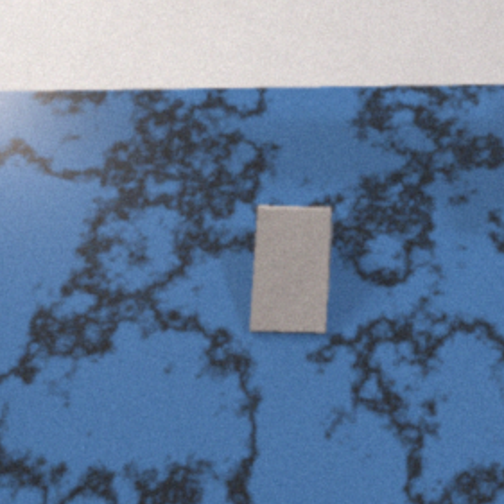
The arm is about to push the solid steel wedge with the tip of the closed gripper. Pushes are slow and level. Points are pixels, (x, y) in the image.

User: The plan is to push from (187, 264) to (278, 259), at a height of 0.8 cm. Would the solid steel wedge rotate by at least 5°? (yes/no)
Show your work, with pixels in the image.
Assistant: In the image, it goes mostly right.
The center of mass is at (293, 258).
The push's line passes through the center of mass.
Pushing right, through the center of mass, slides it with almost no turn.
Answer: no
